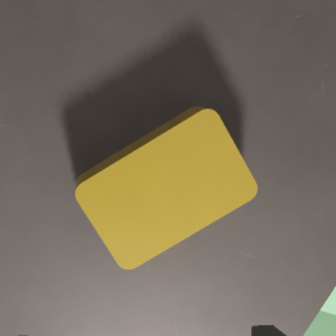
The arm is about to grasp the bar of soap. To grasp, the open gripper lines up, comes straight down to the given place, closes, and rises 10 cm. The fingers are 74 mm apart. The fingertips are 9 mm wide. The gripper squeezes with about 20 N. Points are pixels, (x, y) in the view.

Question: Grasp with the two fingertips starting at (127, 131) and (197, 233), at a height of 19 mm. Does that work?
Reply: Yes.
